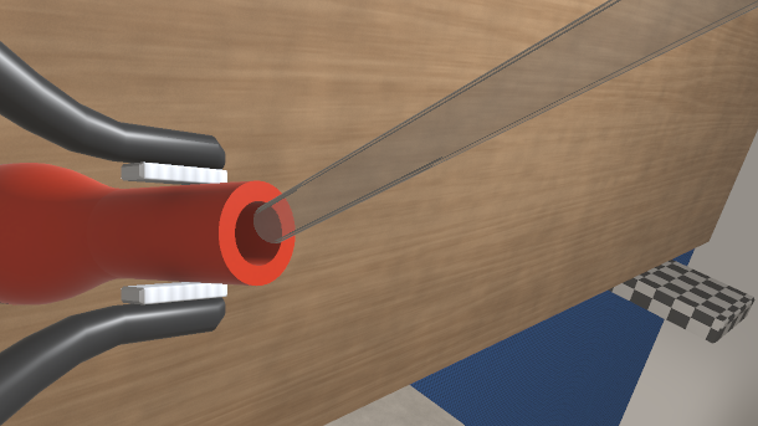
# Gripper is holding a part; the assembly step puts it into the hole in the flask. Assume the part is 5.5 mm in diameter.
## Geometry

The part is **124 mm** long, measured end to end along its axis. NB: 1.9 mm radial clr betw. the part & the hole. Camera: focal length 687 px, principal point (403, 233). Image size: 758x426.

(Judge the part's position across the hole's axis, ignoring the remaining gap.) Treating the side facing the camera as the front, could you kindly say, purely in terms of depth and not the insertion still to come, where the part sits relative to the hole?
In front of it
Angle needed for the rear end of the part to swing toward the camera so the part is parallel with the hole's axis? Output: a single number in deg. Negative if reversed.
-15
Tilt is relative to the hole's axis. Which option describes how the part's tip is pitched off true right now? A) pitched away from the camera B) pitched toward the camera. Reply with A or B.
A
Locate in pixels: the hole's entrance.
(259, 233)
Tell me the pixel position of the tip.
(271, 223)
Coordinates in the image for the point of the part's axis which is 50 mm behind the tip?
(576, 59)
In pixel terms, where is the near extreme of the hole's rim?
(234, 233)
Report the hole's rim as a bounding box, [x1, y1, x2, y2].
[234, 201, 282, 265]
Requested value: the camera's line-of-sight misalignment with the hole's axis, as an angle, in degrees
45°
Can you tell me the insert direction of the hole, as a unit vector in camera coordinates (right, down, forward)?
[-0.83, 0.00, 0.55]
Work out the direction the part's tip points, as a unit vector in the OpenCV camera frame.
[-0.64, 0.26, 0.73]
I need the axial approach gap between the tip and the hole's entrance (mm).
6.5 mm
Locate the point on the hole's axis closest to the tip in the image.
(292, 233)
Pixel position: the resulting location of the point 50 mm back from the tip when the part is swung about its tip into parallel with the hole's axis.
(657, 218)
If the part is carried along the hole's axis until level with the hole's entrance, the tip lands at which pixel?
(238, 224)
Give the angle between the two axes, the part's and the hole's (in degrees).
21°
